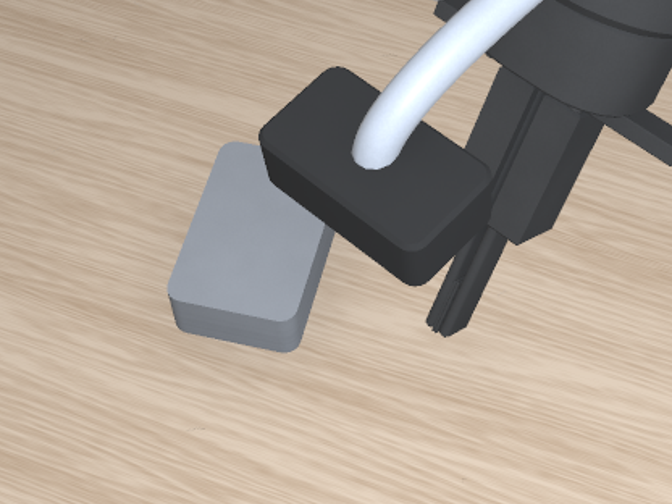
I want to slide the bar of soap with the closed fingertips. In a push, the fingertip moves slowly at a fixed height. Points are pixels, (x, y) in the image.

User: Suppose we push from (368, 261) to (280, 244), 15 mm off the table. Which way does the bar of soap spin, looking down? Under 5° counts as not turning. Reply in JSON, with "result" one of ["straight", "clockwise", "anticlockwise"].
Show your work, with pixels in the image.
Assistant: In the image, it goes mostly left.
The center of mass is at (259, 244). Projected to the push's height, it's at (258, 240).
The push's line passes through the center of mass.
Pushing left, through the center of mass, slides it with almost no turn.
Answer: {"result": "straight"}
